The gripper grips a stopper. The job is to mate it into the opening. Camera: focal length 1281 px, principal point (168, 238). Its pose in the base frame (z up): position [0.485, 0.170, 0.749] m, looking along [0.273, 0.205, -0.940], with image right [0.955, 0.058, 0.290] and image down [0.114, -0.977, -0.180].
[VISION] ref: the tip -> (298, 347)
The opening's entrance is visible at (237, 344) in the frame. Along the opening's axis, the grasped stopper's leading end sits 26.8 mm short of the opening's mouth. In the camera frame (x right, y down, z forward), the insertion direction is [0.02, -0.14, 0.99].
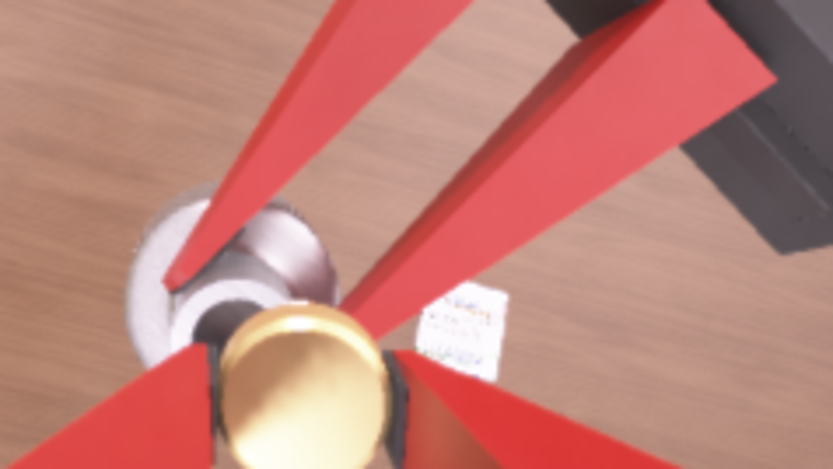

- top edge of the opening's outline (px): (237, 298)
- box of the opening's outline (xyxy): [190, 298, 284, 390]
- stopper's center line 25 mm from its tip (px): (302, 399)
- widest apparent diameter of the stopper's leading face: 94 px
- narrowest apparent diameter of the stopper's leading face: 91 px
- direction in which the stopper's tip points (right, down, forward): [0.08, -0.16, 0.98]
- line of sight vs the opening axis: 13 degrees
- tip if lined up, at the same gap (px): (242, 388)
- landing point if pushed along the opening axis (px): (285, 308)
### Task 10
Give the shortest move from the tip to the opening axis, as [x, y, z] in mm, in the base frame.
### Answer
[-6.2, -5.9, -4.1]
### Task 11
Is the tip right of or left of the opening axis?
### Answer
right
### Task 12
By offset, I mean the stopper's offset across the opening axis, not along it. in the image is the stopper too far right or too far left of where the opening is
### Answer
too far right
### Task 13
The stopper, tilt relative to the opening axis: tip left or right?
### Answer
right
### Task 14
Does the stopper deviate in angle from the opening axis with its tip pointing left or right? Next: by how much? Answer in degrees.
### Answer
right, 3 degrees
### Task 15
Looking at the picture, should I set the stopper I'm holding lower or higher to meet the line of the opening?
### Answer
lower
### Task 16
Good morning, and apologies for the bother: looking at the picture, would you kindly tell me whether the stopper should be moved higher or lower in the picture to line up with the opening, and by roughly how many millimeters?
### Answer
Lower, by 5.8 mm
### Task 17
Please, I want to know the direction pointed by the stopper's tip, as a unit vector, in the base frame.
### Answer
[0.33, 0.36, -0.87]
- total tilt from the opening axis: 3 degrees
